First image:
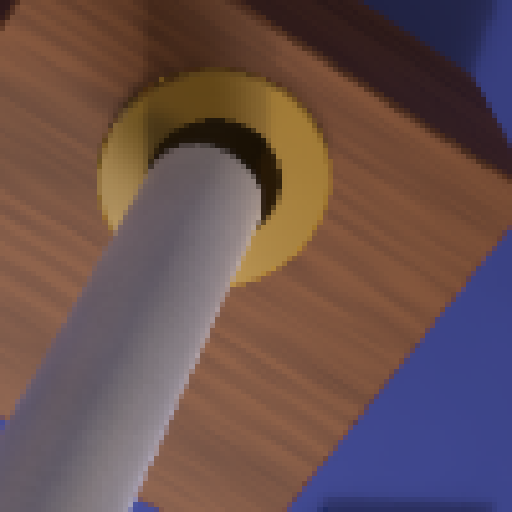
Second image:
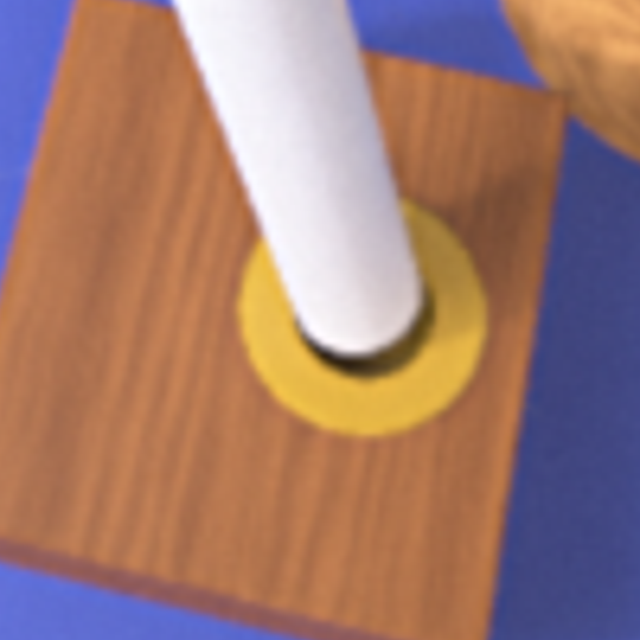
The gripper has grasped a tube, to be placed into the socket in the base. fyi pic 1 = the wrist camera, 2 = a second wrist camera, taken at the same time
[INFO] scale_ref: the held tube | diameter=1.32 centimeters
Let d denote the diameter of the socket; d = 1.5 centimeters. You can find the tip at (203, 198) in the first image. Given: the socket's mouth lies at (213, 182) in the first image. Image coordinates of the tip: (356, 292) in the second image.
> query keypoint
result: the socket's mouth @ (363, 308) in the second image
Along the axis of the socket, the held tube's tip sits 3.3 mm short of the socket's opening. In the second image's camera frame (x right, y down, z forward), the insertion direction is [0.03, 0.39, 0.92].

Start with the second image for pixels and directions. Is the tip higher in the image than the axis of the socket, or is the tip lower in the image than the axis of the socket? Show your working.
Tip at (356, 292), socket at (363, 308)
Gap along the axis ≈ 3.3 mm
Pushed straight in, it lands at (353, 298)
Its miss has a component of 9.9 px toward the top of the picture
Scale that way ≈ 9.42 px/mm
Offset = 9.9 / 9.42 = 1.1 mm
Answer: Higher

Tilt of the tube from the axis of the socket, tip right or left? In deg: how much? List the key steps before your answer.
Tip at (356, 292)
50 mm back along its center line: (275, 42)
If it were straight, that would be at (416, 160)
The difference has a component of 131.5 px left
At about 12.16 px/mm, that's 131.5 / 12.16 = 10.8 mm
Its tail end leans asin(10.8 / 50) = 12° that way, so its tip points right
Answer: 12° right

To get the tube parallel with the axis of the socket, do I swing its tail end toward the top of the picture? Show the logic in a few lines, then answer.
Tip at (356, 292)
50 mm back along its center line: (275, 42)
If it were straight, that would be at (416, 160)
The difference has a component of 129.1 px toward the top of the picture
At about 11.62 px/mm, that's 129.1 / 11.62 = 11.1 mm
Its tail end leans asin(11.1 / 50) = 13° that way, so its tip points toward the bottom of the picture
Answer: No
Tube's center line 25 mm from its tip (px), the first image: (141, 319)
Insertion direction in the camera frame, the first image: [0.00, -0.32, 0.95]
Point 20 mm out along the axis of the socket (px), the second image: (384, 266)
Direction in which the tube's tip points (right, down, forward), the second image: [0.25, 0.57, 0.78]
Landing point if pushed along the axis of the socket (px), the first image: (201, 187)

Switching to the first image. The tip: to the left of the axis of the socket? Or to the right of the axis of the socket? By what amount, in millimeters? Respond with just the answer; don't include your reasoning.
1.4 mm left
